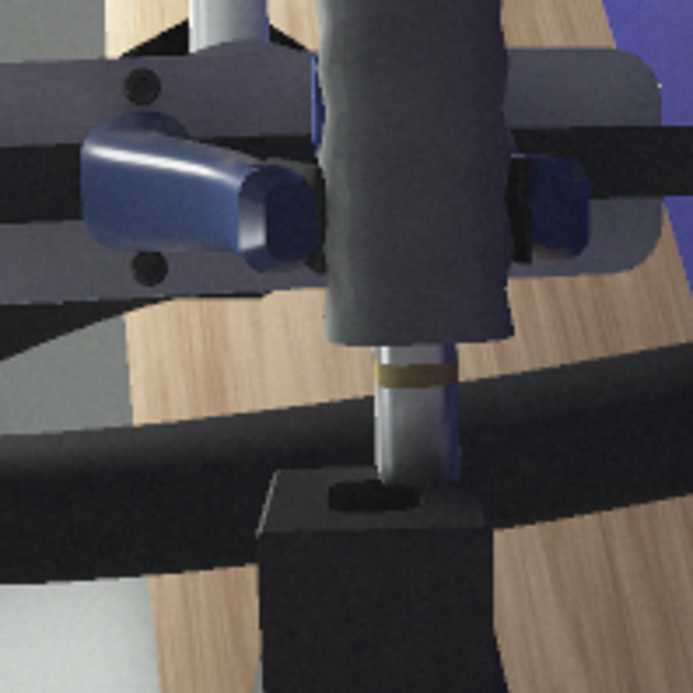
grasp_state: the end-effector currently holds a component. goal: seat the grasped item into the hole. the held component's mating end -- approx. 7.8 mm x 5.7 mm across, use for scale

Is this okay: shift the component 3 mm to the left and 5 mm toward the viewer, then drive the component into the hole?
Not yet. Turn the component 3.7° clockwise, as seen from its tail end. Then make that move, and slide it straight in.
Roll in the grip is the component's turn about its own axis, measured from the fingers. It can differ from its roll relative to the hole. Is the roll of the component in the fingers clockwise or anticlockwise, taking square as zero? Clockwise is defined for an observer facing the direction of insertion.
Clockwise
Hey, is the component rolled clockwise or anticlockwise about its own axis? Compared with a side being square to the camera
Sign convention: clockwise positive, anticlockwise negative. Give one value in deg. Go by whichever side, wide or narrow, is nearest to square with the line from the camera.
-5.0
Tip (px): (417, 474)
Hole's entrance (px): (373, 495)
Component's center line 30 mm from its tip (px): (407, 63)
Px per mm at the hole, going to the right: 14.2
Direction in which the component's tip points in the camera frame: [0.03, 0.99, 0.13]
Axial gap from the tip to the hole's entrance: 0 mm
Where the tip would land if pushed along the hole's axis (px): (417, 476)
